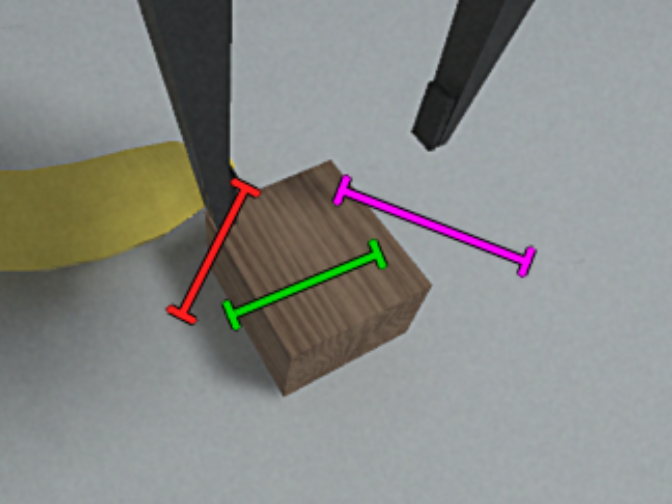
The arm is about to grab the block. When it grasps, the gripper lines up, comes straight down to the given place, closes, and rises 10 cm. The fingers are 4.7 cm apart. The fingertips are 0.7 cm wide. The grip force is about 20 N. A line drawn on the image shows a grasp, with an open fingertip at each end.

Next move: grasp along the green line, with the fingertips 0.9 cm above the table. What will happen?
It's held firmly, and lifts cleanly.
